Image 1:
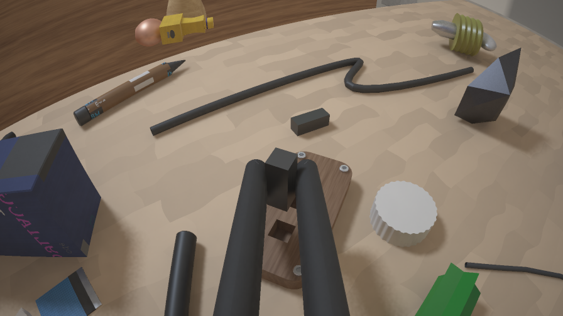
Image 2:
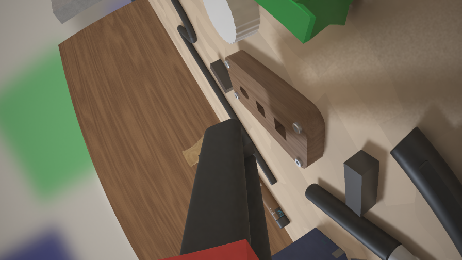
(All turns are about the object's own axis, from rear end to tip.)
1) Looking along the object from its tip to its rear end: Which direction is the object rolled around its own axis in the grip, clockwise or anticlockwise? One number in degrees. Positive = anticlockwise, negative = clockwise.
24
